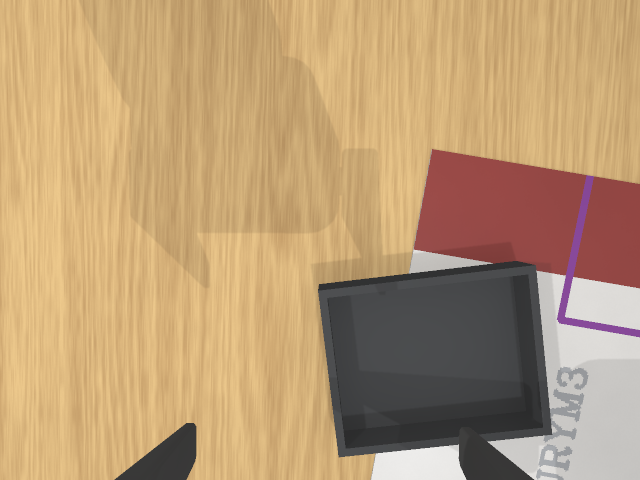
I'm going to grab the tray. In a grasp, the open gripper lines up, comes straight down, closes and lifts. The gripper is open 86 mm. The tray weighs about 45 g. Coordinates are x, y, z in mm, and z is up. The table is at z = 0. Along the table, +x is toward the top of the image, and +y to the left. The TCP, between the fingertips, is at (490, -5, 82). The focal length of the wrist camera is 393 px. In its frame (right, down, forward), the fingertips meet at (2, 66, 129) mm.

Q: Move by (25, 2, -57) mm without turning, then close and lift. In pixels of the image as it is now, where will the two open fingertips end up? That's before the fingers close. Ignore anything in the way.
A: (232, 321) and (415, 323)

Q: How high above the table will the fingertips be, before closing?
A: 25 mm

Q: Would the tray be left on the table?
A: Yes.
